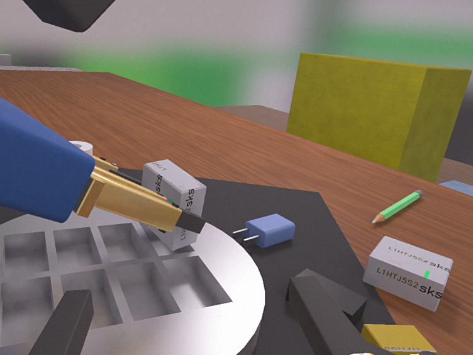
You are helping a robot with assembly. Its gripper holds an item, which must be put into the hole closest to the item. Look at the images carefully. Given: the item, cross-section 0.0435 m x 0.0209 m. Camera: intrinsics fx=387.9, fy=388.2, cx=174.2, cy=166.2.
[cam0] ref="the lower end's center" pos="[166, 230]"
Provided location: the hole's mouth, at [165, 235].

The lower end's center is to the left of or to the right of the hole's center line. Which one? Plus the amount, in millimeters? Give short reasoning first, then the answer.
Lower end at [166, 230], hole at [165, 235]
Gap along the axis ≈ 4.6 mm
Pushed straight in, it lands at [165, 236]
Its miss has a component of 0.3 px to the right
Scale that way ≈ 1.37 px/mm
Offset = 0.3 / 1.37 = 0.2 mm
Answer: right, 0.2 mm
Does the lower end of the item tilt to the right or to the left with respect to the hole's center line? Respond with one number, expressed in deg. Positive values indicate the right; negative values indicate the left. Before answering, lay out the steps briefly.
Lower end at [166, 230]
30 mm back along its center line: [171, 195]
If it were straight, that would be at [169, 192]
The difference has a component of 2.1 px to the right
At about 1.44 px/mm, that's 2.1 / 1.44 = 1.5 mm
Its upper end leans asin(1.5 / 30) = 3° that way, so its lower end points to the left
Answer: -3
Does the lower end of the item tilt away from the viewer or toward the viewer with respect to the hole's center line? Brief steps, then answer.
If it were straight, the item would be seen about 61° from end-on
It's seen about 55° from end-on
Its upper end leans 61 - 55 = 6° toward the viewer, so its lower end points away from the viewer
Answer: away
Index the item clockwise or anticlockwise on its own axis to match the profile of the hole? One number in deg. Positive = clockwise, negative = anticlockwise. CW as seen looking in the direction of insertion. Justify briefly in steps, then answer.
Across its lower end, its midline runs from [155, 234] to [176, 227]
Matched to the hole, that would run from [153, 231] to [178, 229]
So it's rolled about 17° anticlockwise
Answer: 17
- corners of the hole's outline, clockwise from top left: [138, 222], [170, 218], [195, 251], [158, 256]
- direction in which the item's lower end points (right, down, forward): [-0.13, 0.89, 0.44]
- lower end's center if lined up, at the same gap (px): [165, 230]
